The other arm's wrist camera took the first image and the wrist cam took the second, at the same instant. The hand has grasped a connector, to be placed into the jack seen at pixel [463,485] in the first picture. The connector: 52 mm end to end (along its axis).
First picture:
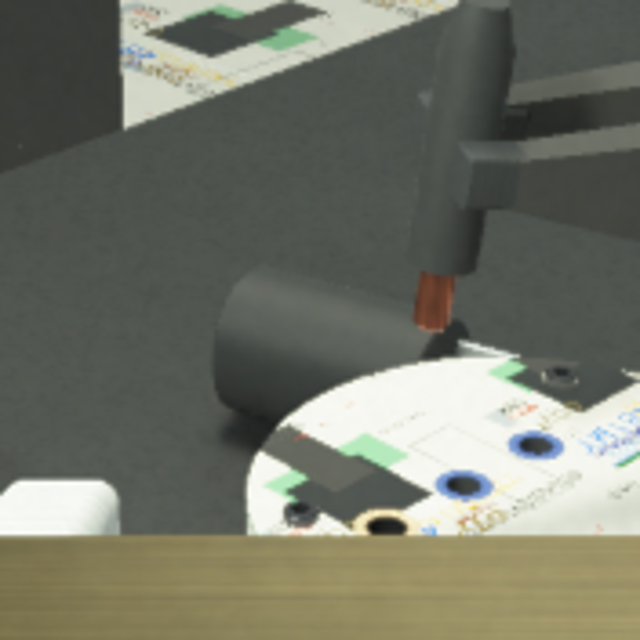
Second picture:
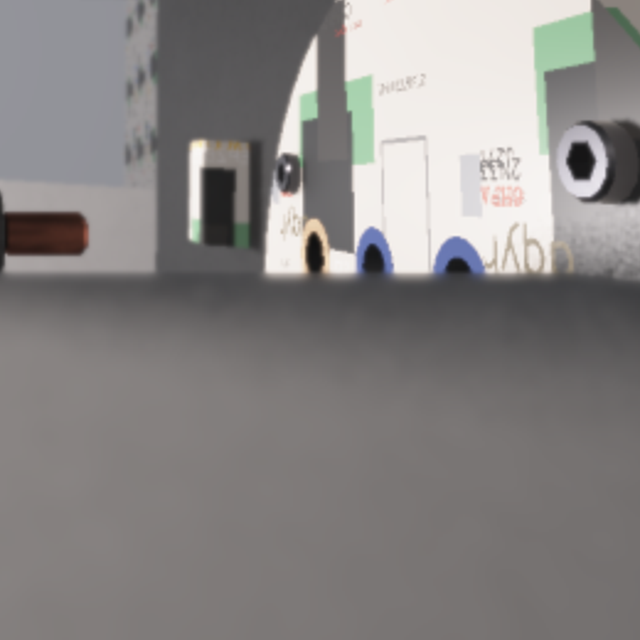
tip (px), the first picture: (429, 325)
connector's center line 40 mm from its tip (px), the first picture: (472, 79)
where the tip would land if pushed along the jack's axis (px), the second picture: (344, 250)
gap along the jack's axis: 31.5 mm
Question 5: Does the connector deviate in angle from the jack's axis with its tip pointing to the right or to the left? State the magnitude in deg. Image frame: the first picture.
left, 6 degrees
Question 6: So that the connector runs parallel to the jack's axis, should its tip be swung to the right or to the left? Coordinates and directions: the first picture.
right
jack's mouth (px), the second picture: (374, 270)
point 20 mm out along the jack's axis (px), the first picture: (470, 377)
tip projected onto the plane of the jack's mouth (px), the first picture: (421, 500)
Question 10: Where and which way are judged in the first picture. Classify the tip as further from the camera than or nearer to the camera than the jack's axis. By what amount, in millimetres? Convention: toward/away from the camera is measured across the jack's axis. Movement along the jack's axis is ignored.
nearer, 5.3 mm
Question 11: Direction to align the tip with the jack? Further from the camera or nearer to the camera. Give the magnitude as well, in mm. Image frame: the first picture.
further, 5.3 mm
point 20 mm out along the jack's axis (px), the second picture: (193, 258)
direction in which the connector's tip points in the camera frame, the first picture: [-0.15, 0.89, 0.44]
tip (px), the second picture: (85, 233)
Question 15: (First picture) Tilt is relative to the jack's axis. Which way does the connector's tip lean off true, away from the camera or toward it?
Toward
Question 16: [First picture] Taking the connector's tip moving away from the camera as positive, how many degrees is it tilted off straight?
-2°
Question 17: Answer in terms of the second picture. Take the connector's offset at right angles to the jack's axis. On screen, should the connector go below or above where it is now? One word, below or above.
below
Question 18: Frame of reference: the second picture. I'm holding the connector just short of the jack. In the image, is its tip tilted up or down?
Up
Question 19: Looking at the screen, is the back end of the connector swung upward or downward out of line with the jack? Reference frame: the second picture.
downward
